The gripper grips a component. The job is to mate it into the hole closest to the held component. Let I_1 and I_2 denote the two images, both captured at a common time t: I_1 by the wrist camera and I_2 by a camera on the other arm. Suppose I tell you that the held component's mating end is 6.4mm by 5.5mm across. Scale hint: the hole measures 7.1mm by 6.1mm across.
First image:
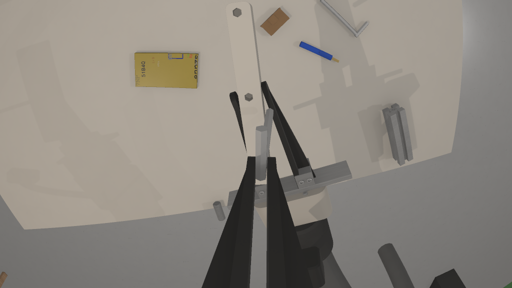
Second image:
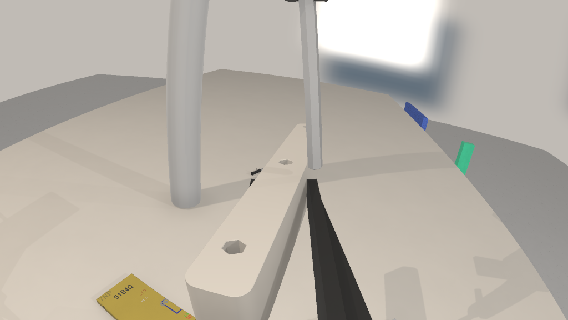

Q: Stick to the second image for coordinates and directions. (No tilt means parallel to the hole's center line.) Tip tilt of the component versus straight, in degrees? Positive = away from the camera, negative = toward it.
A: +3°
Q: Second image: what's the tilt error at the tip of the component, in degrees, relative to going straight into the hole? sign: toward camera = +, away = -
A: -3°
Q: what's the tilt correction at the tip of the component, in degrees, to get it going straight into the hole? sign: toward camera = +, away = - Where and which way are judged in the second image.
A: +3°
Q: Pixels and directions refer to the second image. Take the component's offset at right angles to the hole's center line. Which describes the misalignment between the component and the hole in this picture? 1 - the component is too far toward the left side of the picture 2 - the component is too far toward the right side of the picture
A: 2
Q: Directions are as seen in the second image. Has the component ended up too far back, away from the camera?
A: No
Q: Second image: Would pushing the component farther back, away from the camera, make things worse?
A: No
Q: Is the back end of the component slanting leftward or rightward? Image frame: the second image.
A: It slants leftward.
